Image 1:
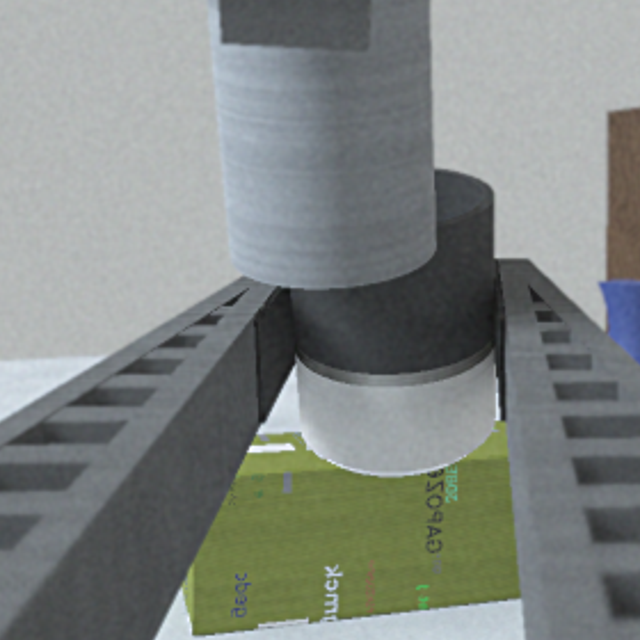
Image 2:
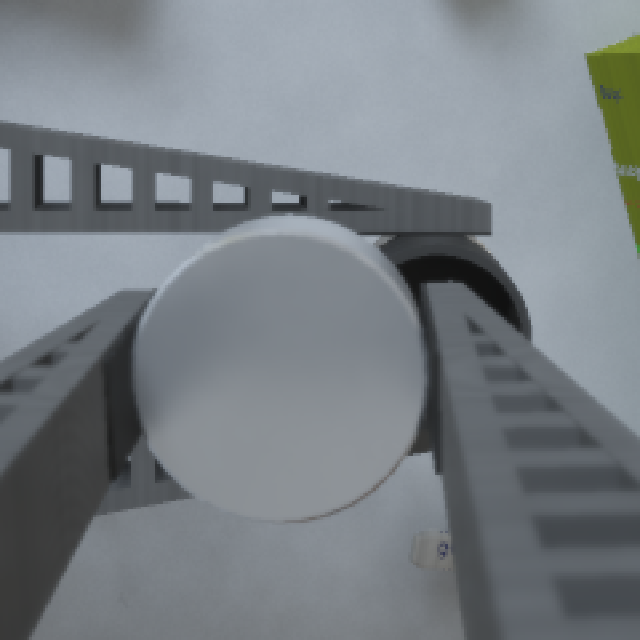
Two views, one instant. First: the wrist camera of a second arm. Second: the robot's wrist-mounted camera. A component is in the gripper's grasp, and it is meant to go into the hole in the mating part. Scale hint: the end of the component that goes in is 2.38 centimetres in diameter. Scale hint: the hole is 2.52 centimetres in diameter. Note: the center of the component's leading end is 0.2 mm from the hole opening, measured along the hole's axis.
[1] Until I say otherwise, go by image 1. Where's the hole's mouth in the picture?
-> (390, 195)
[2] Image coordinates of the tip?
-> (334, 248)
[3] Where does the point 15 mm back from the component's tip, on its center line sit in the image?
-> (327, 123)
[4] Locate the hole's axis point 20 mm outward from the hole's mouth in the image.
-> (384, 48)
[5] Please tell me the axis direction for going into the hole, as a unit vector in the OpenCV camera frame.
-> [0.01, 0.95, 0.32]
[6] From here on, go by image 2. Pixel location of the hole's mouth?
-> (437, 338)
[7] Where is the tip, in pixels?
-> (304, 302)
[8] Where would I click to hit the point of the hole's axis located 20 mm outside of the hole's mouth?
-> (445, 367)
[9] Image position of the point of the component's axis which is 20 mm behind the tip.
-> (296, 327)
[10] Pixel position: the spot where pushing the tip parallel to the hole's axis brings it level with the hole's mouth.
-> (305, 302)
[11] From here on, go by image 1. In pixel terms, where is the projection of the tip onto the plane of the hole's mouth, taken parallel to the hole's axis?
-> (334, 249)
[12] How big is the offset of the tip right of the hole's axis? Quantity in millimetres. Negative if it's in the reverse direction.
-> -7.3
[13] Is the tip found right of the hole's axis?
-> no
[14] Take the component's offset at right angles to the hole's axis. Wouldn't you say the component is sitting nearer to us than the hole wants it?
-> Yes
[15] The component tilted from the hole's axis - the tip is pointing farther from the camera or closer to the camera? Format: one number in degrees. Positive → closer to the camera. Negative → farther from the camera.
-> 0
